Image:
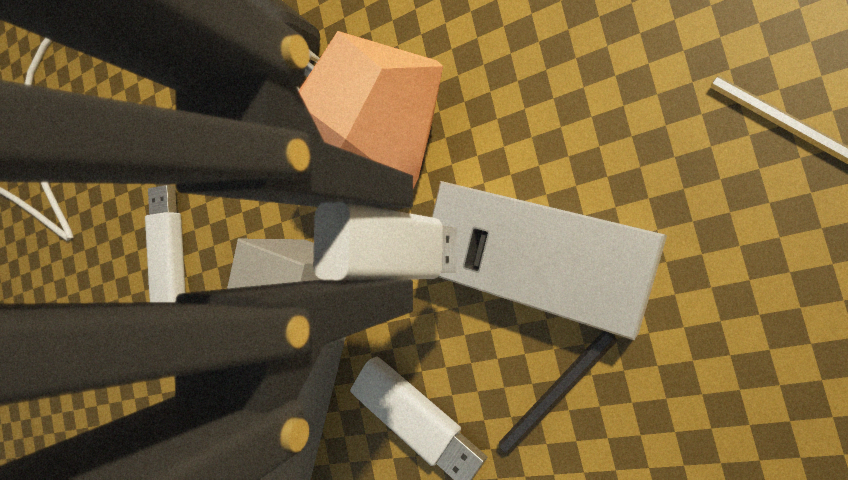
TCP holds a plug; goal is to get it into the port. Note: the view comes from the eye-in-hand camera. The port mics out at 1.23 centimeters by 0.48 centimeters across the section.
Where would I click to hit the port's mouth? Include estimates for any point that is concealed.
(476, 249)
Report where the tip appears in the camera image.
(449, 250)
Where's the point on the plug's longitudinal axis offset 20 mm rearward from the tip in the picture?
(411, 247)
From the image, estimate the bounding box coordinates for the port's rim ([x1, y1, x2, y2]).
[463, 227, 488, 271]
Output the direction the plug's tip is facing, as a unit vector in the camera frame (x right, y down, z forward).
[0.49, 0.05, 0.87]
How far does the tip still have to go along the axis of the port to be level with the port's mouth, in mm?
19.6 mm
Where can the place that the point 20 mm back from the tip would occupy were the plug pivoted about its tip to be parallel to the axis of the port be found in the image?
(415, 251)
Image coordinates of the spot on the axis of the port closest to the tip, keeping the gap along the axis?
(449, 250)
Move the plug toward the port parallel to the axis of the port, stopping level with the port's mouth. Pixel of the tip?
(475, 249)
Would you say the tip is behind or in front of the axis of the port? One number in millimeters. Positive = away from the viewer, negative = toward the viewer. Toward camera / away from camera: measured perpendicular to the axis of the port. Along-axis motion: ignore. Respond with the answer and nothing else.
0.1
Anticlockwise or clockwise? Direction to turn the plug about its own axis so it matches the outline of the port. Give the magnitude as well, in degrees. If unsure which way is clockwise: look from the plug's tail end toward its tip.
15° clockwise
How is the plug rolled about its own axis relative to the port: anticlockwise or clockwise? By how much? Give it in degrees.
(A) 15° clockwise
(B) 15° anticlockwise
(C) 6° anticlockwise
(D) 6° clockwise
B
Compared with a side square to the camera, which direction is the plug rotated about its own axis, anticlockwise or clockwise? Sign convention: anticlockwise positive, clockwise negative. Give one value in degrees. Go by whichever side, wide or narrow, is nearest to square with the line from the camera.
4
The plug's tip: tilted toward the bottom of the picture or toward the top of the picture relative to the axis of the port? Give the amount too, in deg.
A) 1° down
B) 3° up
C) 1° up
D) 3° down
D
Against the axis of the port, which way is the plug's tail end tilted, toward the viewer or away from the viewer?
away
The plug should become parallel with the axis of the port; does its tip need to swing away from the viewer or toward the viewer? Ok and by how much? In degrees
3° away
